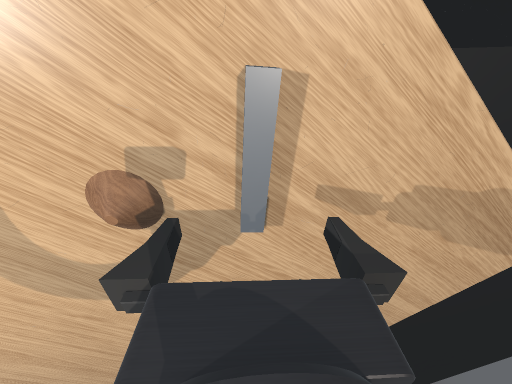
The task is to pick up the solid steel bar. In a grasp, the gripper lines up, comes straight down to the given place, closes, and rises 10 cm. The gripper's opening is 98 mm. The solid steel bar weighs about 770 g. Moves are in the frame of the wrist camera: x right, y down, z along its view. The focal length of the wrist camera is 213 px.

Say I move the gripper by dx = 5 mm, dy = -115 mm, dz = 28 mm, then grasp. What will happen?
It swings in the fingers, since they grip too far from its center of mass.

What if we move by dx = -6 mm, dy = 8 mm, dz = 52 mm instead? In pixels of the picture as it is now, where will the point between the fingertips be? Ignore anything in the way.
[248, 225]

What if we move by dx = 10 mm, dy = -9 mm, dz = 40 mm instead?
[266, 208]

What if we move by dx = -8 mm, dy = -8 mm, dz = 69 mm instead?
[247, 207]

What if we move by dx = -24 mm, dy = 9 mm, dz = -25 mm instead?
[210, 250]

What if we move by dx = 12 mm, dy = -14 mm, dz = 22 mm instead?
[269, 203]

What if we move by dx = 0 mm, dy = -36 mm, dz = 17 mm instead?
[254, 175]

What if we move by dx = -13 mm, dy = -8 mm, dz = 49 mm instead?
[240, 208]

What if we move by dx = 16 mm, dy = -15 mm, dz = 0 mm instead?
[278, 203]
